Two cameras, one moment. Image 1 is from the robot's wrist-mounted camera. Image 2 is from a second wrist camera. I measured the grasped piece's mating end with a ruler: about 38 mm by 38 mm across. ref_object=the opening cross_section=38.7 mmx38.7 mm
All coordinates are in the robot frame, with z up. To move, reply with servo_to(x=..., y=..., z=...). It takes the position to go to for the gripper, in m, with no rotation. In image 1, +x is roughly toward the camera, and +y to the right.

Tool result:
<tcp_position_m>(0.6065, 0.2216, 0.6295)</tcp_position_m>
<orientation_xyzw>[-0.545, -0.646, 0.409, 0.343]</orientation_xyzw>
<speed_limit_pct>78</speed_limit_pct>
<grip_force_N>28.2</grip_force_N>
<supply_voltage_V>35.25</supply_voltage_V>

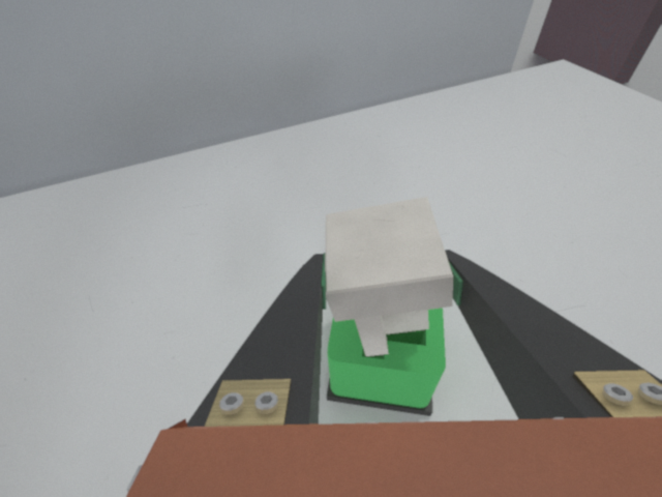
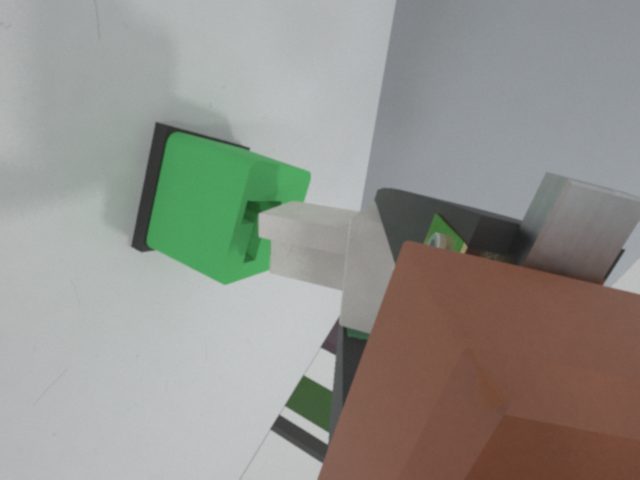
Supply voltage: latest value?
35.25 V

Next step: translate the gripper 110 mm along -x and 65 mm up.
servo_to(x=0.4965, y=0.2216, z=0.6945)
